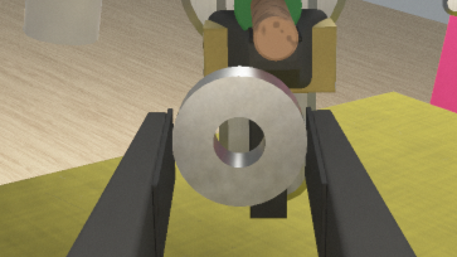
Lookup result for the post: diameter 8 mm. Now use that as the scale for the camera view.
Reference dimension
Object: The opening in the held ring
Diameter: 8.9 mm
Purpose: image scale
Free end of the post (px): [276, 39]
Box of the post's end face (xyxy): [256, 19, 295, 58]
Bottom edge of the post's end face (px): [275, 58]
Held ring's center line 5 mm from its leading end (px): [239, 136]
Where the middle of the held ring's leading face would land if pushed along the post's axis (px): [240, 123]
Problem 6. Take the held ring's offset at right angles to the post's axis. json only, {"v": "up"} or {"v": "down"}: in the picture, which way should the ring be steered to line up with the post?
{"v": "up"}
